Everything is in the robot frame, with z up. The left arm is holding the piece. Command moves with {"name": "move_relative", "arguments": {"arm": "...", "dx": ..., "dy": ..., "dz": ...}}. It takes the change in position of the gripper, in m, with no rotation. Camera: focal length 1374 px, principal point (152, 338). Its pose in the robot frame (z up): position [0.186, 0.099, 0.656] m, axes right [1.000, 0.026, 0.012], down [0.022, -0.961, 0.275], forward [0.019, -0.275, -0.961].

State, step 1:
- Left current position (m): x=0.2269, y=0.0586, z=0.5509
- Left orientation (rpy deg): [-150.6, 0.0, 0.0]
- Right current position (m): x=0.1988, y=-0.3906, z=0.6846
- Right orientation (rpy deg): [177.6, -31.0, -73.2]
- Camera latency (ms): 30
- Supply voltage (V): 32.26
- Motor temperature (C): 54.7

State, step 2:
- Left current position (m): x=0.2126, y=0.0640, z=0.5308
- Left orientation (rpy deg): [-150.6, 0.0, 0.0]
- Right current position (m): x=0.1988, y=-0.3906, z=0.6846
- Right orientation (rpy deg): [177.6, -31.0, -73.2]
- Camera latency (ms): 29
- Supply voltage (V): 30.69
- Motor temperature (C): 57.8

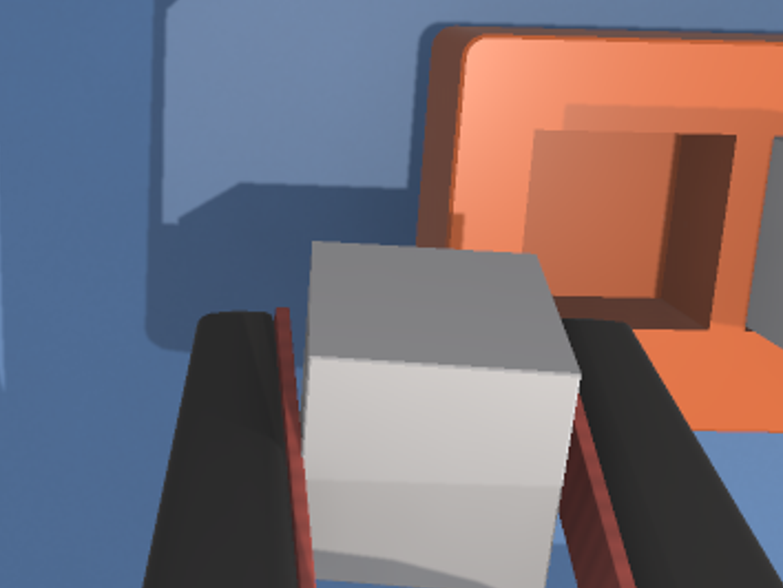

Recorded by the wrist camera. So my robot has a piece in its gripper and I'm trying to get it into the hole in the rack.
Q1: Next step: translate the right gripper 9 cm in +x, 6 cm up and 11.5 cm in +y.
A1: {"name": "move_relative", "arguments": {"arm": "right", "dx": 0.0900, "dy": 0.1150, "dz": 0.0600}}
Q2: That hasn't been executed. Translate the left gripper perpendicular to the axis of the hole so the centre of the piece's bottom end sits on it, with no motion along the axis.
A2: {"name": "move_relative", "arguments": {"arm": "left", "dx": 0.0263, "dy": 0.0087, "dz": 0.0000}}
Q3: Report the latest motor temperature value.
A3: 57.8 C
